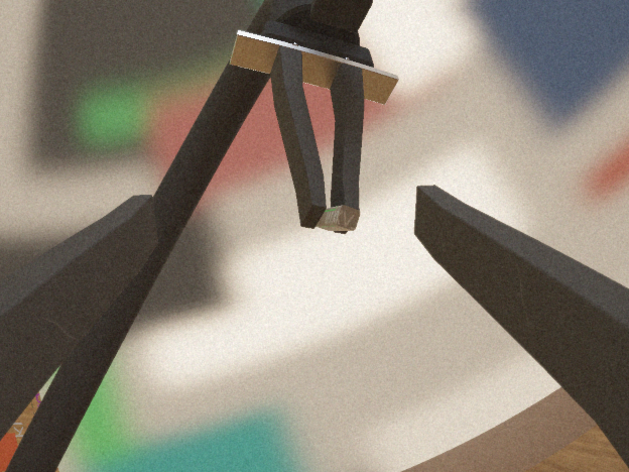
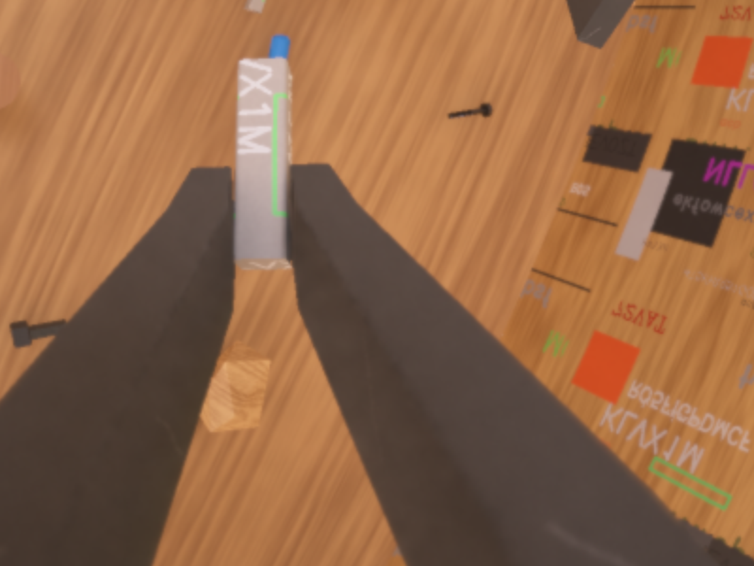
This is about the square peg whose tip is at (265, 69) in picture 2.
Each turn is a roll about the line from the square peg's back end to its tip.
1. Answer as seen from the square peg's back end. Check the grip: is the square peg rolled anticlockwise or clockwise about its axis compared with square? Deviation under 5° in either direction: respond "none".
Anticlockwise
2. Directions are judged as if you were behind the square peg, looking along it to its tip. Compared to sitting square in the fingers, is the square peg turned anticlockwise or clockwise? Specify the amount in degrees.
Anticlockwise, 9°
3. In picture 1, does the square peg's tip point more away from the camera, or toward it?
Toward
